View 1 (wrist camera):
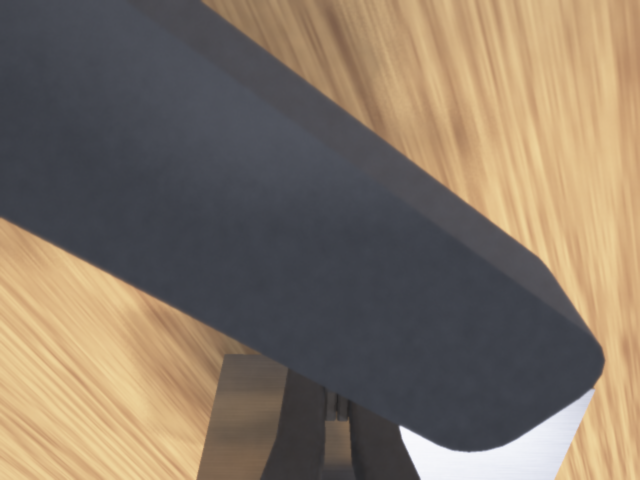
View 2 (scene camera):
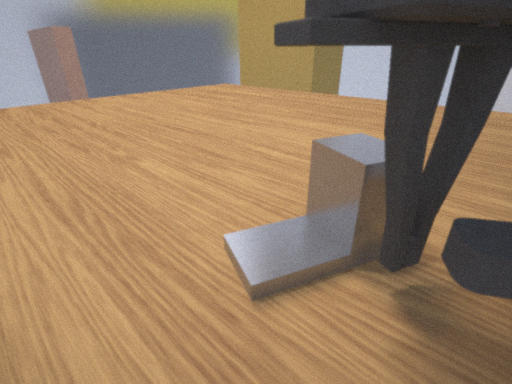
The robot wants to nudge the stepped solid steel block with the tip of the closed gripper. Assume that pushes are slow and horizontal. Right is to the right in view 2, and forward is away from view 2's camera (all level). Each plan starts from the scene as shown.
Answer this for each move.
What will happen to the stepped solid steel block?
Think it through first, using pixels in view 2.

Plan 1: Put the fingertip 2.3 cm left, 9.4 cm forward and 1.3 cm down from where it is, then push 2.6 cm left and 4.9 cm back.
Center of mass: [340, 207]
Path: [315, 198] to [289, 232]
Looking along the push, its line passes 2.8 cm right of the center of mass.
Pushing on the right turns it counterclockwise.
Answer: It slides, and turns counterclockwise by about 20° (seen from above).

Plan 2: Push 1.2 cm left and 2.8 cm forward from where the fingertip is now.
Center of mass: [340, 207]
Path: [398, 262] to [357, 231]
The line of the push goes through the center of mass.
That leaves almost no lever to turn it.
Answer: It slides along with almost no turn.
